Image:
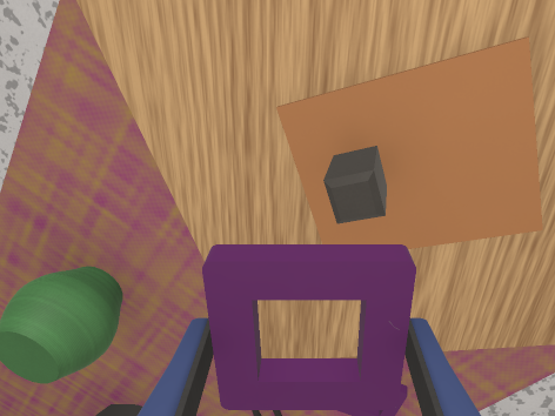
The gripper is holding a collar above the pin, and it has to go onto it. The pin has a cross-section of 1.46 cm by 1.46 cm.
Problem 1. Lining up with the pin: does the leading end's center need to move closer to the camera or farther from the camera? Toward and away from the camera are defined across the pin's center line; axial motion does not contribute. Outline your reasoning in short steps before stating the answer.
Leading end at (309, 321), pin at (353, 201)
Gap along the axis ≈ 52.4 mm
Pushed straight on, it lands at (346, 185)
Its miss has a component of 13.8 px closer to the camera
Scale that way ≈ 3.2 px/mm
Offset = 13.8 / 3.2 = 4.3 mm
=> Farther
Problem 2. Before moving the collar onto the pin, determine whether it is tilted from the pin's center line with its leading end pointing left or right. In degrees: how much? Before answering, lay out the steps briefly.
Leading end at (309, 321)
10 mm back along its center line: (309, 372)
If it were straight, that would be at (295, 373)
The difference has a component of 13.5 px right
At about 7.31 px/mm, that's 13.5 / 7.31 = 1.8 mm
Its tail end leans asin(1.8 / 10) = 10° that way, so its leading end points left
=> Left, 10 degrees
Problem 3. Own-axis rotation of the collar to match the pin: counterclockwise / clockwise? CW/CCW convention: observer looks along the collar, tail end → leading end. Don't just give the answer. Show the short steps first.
Across its leading end, its midline runs from (218, 321) to (399, 321)
Matched to the pin, that would run from (225, 341) to (398, 299)
So it's rolled about 17° clockwise
=> Counterclockwise
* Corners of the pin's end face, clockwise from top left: (330, 188), (368, 180), (376, 214), (340, 220)
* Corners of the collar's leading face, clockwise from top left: (209, 243), (409, 243), (391, 385), (226, 385)
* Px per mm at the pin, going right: 3.6
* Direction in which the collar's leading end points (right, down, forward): [0.00, -0.42, 0.91]
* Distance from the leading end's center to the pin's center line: 5.3 mm
